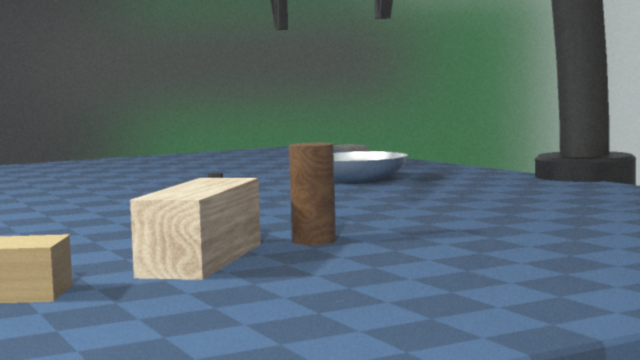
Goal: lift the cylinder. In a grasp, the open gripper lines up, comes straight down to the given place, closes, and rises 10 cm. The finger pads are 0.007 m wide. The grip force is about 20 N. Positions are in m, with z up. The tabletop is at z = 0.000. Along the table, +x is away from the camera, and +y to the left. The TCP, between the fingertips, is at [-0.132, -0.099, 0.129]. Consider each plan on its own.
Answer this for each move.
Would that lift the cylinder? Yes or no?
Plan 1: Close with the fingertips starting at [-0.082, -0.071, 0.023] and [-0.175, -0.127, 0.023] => No
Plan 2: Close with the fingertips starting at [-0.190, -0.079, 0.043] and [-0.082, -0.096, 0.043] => Yes
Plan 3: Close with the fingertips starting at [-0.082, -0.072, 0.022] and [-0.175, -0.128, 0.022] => No
